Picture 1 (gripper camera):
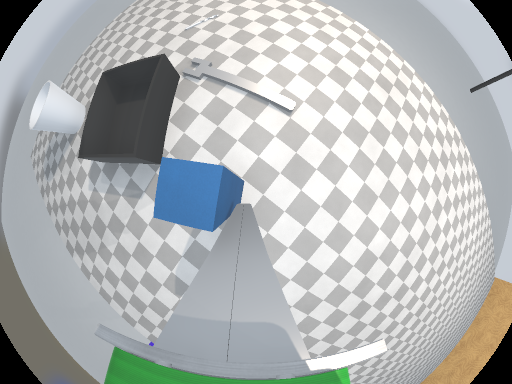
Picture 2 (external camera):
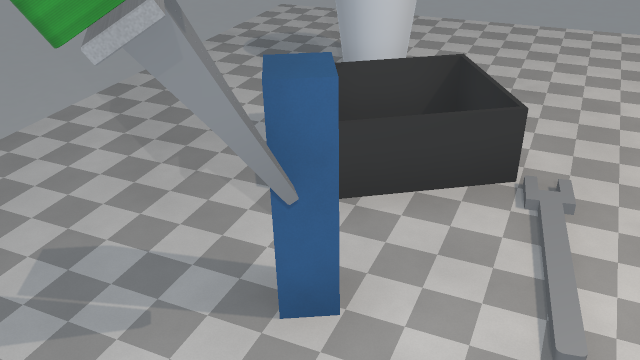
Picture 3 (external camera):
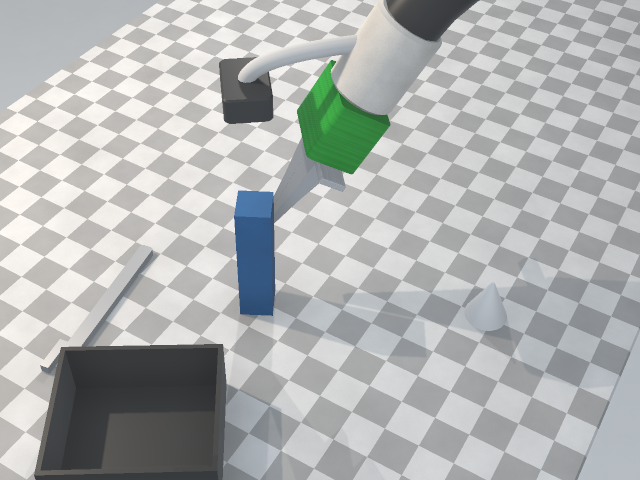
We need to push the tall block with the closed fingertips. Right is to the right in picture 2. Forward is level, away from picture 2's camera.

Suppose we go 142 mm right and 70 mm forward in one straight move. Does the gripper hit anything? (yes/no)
yes
